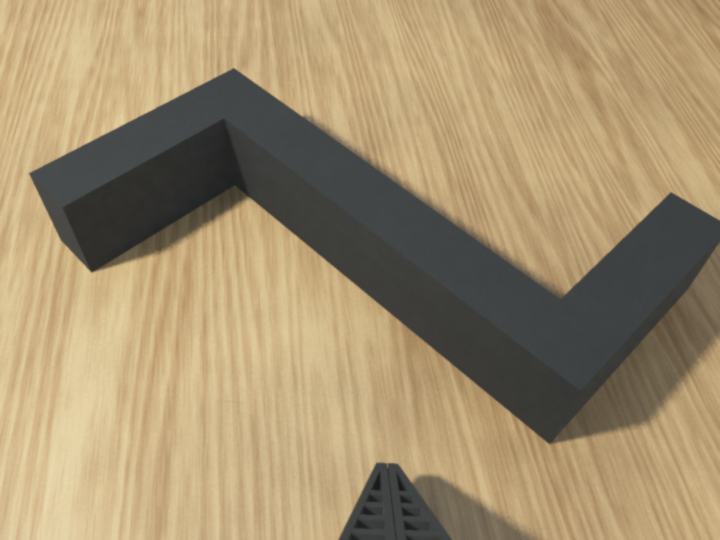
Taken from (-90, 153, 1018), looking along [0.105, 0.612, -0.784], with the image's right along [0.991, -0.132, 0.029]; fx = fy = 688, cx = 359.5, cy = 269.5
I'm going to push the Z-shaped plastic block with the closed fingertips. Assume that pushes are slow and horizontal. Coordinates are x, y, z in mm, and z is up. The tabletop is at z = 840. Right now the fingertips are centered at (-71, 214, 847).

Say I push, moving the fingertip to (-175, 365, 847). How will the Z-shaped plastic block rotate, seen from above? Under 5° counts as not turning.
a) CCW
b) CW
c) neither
b
